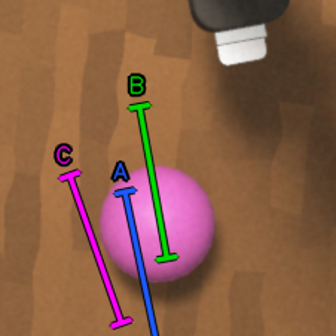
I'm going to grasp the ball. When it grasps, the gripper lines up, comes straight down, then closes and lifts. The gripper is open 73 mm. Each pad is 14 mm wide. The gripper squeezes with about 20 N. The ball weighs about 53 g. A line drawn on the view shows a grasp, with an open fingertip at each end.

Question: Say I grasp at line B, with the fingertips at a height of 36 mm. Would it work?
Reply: No.
